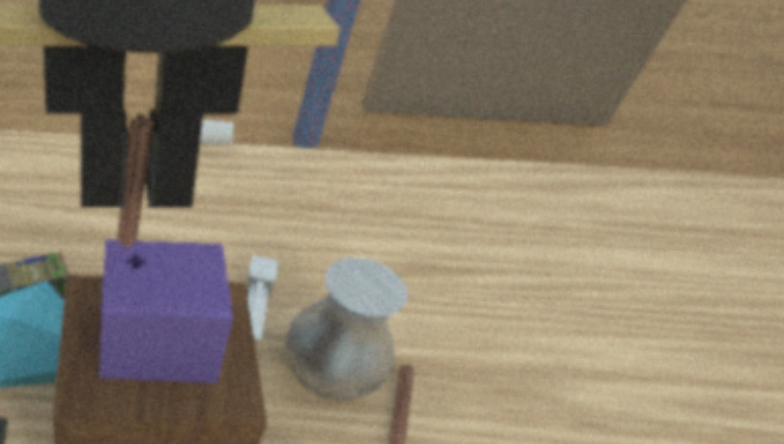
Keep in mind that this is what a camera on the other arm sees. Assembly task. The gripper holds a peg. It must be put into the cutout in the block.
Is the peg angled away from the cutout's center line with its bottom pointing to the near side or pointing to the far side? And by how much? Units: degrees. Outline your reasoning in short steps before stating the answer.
If it were straight, the peg would be seen about 46° from end-on
It's seen about 46° from end-on
Its top leans 46 - 46 = 0°
Answer: 0°
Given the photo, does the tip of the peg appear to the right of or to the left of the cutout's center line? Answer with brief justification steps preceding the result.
Bottom at (126, 241), cutout at (135, 261)
Gap along the axis ≈ 10.6 mm
Pushed straight in, it lands at (125, 260)
Its miss has a component of 10.3 px left
Scale that way ≈ 2.49 px/mm
Offset = 10.3 / 2.49 = 4.1 mm
Answer: Left
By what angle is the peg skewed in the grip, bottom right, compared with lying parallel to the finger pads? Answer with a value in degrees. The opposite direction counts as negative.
-3
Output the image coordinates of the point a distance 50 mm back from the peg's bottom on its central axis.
(140, 136)
